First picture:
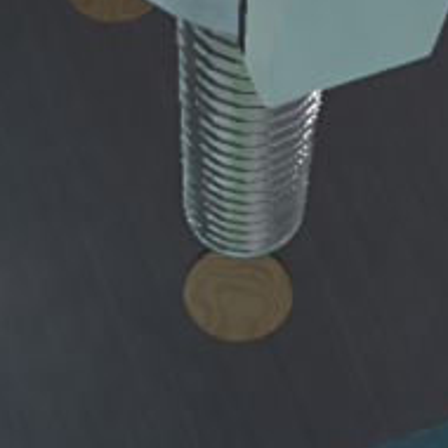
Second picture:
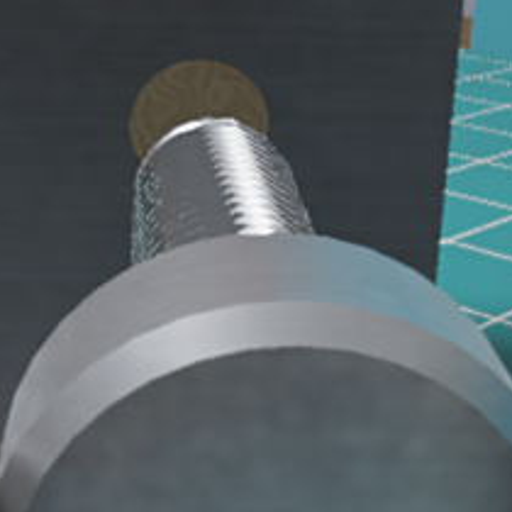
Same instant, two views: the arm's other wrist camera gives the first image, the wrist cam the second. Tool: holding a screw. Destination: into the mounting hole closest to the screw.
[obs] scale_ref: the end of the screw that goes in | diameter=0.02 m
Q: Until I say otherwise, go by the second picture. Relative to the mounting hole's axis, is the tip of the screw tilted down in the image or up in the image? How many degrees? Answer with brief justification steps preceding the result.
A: Tip at (212, 193)
50 mm back along its center line: (240, 354)
If it were straight, that would be at (241, 351)
The difference has a component of 2.8 px down in the image
At about 10.35 px/mm, that's 2.8 / 10.35 = 0.3 mm
Its tail end leans asin(0.3 / 50) = 0° that way
Answer: 0 degrees
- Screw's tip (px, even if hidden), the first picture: (244, 205)
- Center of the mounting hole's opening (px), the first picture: (238, 289)
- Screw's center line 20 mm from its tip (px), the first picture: (247, 141)
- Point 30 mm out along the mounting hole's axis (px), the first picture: (243, 214)
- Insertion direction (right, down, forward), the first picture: [-0.01, 0.25, 0.97]
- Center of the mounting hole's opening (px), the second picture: (199, 130)
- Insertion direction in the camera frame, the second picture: [-0.02, -0.36, 0.93]
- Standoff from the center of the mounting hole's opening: 33.5 mm
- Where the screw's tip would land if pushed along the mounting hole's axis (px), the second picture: (201, 130)
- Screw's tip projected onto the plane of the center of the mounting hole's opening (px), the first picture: (238, 291)

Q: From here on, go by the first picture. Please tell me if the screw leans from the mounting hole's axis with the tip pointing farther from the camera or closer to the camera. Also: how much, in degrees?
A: 0 degrees
